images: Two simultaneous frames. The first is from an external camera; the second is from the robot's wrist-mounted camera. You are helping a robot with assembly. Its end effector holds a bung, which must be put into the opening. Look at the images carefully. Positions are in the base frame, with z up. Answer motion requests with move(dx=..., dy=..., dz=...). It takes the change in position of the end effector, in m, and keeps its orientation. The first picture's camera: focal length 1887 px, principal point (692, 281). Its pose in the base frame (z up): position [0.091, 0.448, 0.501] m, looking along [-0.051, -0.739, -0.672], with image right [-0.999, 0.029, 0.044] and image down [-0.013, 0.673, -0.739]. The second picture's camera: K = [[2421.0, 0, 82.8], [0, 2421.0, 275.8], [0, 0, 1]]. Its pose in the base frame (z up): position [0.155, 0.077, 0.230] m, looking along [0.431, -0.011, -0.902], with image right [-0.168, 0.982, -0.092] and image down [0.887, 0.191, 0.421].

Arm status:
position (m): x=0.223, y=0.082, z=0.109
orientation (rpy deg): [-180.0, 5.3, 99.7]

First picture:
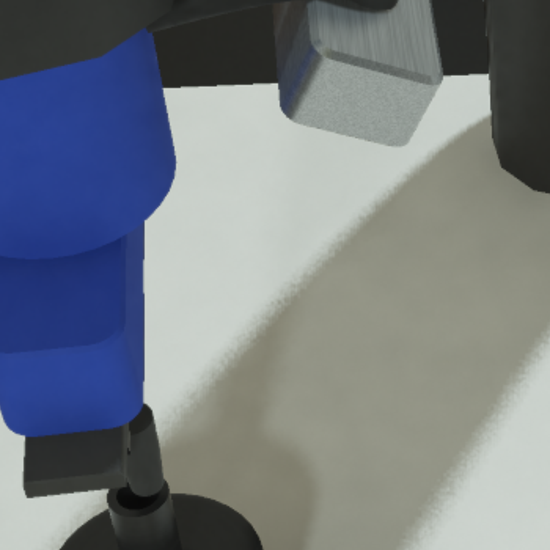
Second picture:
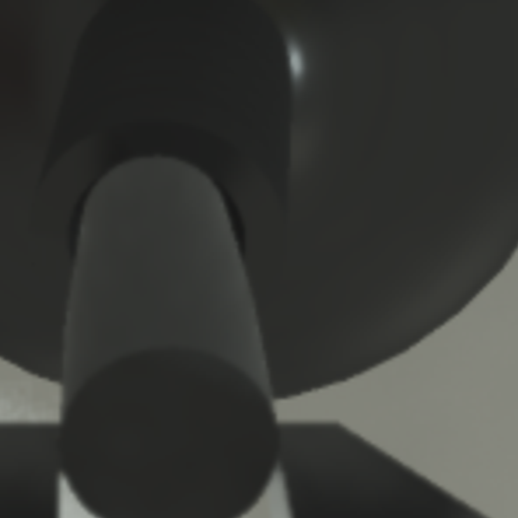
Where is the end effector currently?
x=0.223, y=0.082, z=0.109
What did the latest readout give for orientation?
[-180.0, 5.3, 99.7]
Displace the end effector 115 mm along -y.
move(dx=0.000, dy=-0.115, dz=0.000)
